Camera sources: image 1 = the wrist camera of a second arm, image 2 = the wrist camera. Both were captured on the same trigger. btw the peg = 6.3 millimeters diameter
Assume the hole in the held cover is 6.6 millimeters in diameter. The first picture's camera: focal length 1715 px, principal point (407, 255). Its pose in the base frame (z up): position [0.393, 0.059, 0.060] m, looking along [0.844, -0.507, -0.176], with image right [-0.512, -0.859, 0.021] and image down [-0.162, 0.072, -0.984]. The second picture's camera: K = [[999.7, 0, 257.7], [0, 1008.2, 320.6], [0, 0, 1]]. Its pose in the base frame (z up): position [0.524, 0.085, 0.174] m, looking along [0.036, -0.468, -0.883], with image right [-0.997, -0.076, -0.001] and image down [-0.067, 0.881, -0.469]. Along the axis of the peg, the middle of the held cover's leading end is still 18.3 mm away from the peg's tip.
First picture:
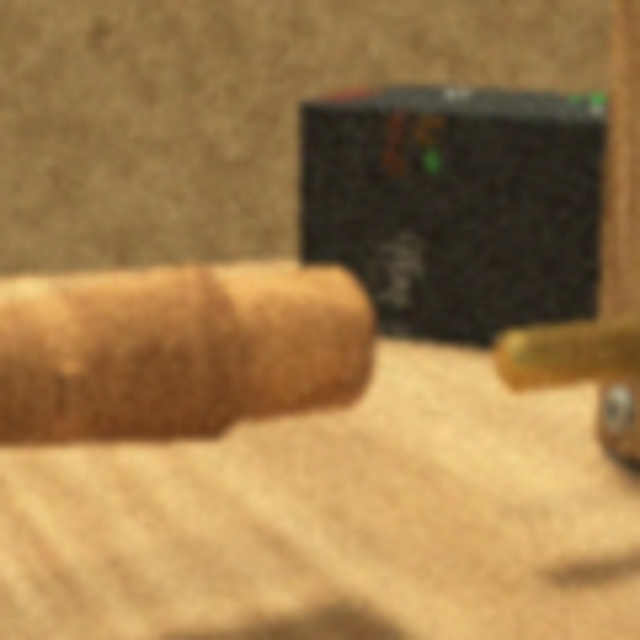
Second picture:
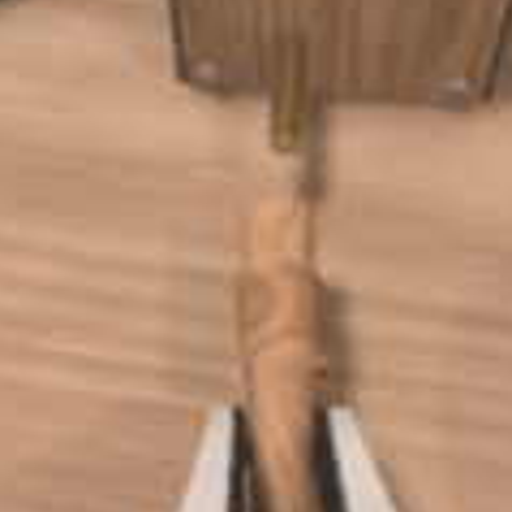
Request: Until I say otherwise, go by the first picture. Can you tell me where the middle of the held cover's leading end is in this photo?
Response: (338, 338)
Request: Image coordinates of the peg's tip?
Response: (503, 364)
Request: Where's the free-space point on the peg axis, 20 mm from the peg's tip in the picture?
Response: (322, 387)
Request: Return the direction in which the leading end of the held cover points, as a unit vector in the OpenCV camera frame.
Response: [0.82, -0.07, 0.57]
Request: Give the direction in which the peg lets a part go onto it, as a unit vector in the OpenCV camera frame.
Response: [0.86, -0.07, 0.51]
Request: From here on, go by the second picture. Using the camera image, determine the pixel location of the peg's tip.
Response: (284, 150)
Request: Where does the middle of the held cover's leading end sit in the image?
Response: (278, 217)
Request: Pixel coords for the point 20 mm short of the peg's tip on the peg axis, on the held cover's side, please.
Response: (277, 239)
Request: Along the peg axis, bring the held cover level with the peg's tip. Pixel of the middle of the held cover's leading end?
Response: (284, 135)
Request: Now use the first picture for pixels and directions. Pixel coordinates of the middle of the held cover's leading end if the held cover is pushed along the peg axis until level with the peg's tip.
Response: (504, 320)
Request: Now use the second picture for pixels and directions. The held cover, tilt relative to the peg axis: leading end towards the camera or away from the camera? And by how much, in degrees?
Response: Away, 1°
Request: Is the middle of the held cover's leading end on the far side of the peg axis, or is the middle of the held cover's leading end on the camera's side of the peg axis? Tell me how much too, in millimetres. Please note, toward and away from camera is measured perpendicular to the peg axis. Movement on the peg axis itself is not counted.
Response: Camera's side, 4.4 mm
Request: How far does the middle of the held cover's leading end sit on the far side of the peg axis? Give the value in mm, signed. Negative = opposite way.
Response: -4.4
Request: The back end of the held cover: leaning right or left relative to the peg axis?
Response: Right
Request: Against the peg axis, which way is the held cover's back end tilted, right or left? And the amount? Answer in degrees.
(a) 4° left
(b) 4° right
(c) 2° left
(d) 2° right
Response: b
